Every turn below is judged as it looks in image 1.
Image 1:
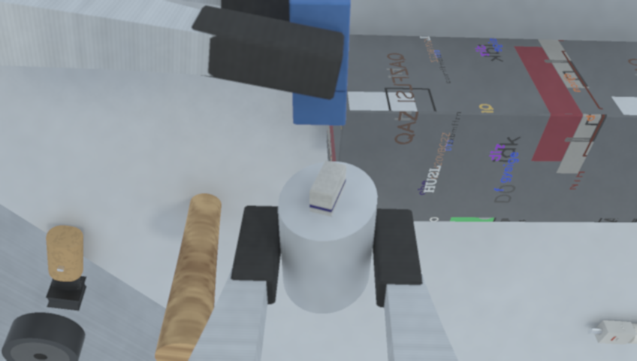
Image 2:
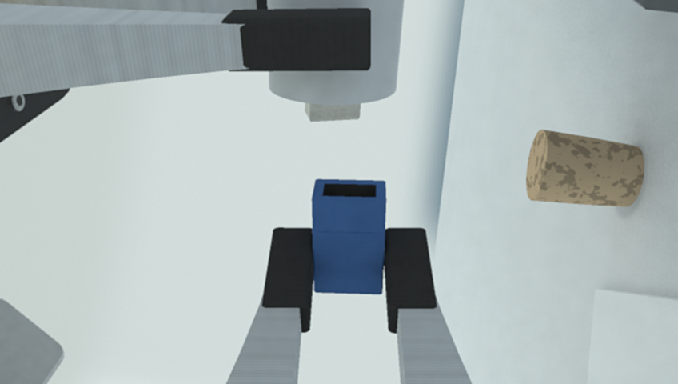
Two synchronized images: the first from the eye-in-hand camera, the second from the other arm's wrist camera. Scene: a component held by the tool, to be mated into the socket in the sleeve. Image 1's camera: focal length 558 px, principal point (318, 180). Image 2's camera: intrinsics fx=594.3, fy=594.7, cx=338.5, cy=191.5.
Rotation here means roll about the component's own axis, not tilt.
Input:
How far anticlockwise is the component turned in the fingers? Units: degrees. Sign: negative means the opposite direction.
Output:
-17.2
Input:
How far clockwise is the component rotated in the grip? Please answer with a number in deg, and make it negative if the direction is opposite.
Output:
+17.2
